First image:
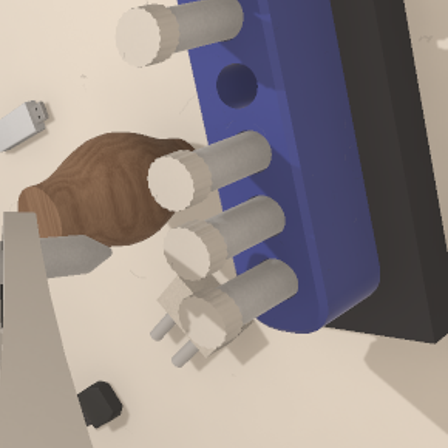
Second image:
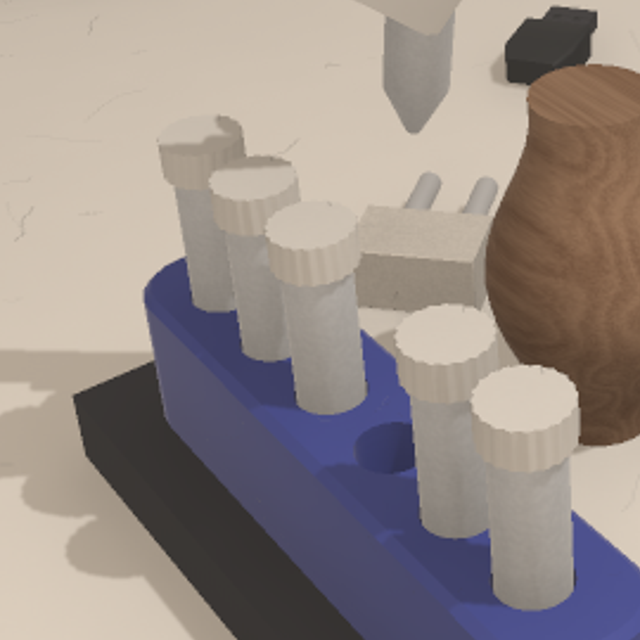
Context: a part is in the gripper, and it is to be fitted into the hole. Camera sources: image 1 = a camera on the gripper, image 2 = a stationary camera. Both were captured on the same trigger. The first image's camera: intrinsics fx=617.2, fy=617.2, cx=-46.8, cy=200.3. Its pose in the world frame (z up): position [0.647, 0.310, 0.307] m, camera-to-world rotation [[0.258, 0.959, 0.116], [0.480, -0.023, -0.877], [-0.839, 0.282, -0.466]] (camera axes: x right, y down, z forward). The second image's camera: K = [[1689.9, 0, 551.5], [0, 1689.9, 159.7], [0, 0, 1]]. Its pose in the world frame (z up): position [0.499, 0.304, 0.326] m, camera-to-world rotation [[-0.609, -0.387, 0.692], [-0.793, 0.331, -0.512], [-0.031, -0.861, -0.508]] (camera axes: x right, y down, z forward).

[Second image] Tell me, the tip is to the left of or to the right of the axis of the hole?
Right
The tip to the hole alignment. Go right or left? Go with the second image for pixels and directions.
Left
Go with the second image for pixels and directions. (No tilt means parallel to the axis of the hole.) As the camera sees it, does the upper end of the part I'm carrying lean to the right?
Yes
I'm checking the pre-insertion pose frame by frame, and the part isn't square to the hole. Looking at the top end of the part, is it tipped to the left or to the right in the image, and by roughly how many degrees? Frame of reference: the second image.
To the right, about 6°
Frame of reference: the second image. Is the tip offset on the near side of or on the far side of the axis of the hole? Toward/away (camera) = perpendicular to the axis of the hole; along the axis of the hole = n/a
Far side
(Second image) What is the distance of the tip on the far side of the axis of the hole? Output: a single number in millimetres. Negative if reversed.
43
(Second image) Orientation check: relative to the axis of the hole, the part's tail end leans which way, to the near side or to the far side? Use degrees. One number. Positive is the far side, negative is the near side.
-14
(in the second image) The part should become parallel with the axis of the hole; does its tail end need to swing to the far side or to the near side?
Far side
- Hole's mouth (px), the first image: (236, 86)
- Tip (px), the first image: (108, 251)
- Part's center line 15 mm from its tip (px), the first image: (64, 256)
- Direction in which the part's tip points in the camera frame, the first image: [0.86, -0.03, 0.51]
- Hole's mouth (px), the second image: (392, 447)
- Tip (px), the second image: (413, 128)
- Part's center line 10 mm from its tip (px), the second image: (416, 78)
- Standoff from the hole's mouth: 25 mm
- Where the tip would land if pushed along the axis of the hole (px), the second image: (424, 265)
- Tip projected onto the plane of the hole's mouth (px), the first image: (172, 223)
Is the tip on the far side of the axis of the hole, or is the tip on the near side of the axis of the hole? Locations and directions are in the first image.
Far side
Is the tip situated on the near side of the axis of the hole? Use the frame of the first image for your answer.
No
